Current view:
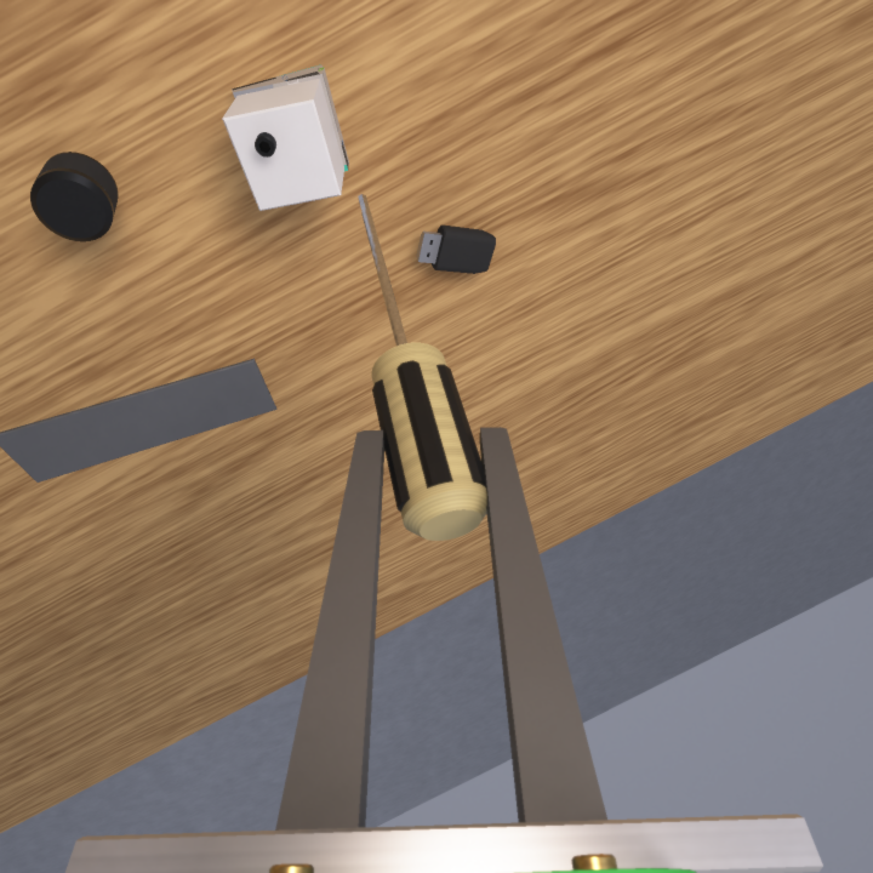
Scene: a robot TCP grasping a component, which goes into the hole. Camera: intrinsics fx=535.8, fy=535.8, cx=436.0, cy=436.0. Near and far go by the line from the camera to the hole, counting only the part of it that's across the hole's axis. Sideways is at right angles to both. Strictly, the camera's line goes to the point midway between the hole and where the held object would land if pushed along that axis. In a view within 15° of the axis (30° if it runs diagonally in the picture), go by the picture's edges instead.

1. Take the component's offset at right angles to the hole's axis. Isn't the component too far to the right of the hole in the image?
Yes
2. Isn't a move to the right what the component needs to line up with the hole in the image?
No
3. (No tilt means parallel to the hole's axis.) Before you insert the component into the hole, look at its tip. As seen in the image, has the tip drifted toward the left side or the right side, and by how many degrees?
The left side, 11 degrees
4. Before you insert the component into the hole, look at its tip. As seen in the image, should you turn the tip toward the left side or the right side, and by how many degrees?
The right side, 11 degrees
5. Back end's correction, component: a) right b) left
b
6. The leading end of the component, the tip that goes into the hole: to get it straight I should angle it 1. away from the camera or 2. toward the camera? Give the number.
1
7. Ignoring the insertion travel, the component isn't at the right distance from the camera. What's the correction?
Bring it closer to the camera.
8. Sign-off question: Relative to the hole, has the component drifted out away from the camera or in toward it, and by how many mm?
Out away from the camera, 4.1 mm
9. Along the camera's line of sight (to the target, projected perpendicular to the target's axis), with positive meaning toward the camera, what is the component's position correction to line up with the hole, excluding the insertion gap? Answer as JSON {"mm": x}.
{"mm": 4.1}
